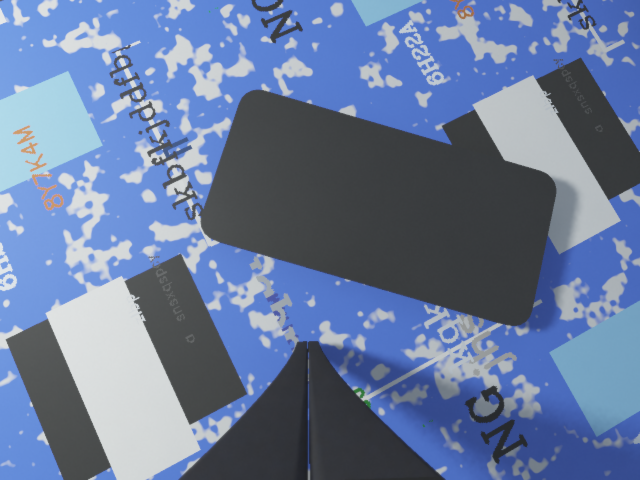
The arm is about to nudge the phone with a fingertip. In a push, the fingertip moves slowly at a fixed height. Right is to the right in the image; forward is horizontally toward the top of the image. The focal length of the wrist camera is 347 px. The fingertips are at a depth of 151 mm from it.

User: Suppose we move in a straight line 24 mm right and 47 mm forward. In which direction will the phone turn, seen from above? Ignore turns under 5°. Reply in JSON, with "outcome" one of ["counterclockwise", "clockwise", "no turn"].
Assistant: {"outcome": "no turn"}

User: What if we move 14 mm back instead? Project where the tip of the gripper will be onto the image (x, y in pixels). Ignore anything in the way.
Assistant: [307, 378]
